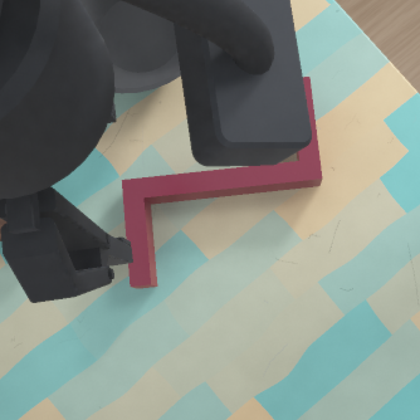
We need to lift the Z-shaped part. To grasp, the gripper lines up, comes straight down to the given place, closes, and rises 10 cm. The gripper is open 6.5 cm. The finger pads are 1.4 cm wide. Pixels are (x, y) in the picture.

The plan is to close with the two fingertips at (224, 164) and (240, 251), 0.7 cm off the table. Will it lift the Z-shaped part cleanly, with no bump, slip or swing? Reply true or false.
true
